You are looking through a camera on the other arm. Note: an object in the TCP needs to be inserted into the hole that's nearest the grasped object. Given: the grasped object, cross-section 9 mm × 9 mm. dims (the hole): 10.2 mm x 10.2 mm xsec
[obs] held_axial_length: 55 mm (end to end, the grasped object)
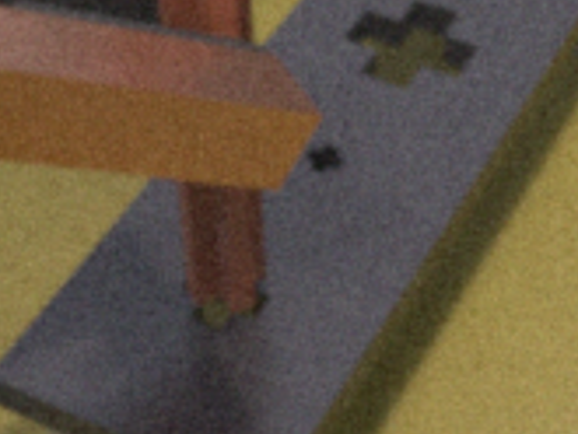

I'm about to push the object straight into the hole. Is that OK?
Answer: No. Turn the object 34° counterclockwise, as seen from its upper end. Then slide it straight in.
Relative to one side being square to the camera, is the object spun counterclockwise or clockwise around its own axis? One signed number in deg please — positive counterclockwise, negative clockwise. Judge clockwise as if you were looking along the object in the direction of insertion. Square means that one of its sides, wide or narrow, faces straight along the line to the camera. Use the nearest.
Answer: 23
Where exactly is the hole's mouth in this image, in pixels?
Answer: [226, 292]
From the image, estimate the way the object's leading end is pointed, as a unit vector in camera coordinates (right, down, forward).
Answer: [-0.02, 0.74, 0.67]
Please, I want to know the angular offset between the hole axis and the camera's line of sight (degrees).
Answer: 40°
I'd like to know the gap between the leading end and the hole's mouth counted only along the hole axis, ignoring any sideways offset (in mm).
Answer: 1.4 mm
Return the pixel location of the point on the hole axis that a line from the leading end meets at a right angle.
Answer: [225, 285]
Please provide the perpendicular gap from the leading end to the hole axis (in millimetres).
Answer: 0.3 mm
